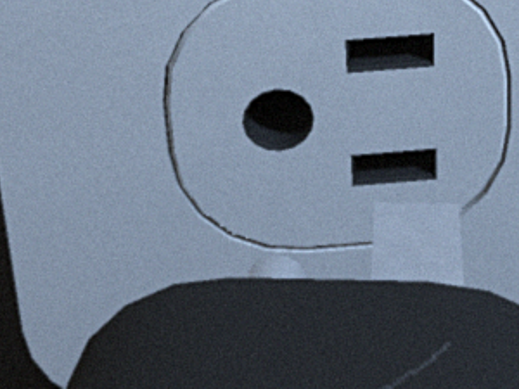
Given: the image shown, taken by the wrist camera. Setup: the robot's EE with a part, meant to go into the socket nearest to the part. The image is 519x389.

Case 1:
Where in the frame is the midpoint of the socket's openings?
(339, 115)
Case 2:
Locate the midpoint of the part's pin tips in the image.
(353, 278)
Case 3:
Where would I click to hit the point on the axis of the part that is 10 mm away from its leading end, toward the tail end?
(346, 378)
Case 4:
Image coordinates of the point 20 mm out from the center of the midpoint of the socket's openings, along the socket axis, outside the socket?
(361, 263)
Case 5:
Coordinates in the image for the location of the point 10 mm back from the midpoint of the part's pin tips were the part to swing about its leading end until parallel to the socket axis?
(367, 382)
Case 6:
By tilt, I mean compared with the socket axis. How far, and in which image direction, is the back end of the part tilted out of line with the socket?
8° to the left
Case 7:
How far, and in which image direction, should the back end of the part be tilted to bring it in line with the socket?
8° to the right
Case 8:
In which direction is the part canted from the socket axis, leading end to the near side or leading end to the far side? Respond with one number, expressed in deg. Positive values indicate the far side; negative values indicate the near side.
3
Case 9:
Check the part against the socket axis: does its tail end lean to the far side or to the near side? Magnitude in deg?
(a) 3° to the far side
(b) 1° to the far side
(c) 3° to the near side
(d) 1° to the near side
c
